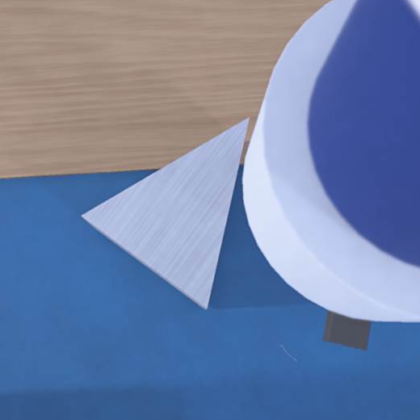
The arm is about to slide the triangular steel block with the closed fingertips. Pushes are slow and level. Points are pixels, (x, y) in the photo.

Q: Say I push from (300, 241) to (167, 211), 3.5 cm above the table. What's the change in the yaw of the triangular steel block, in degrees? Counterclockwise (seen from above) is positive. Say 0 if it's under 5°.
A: 0
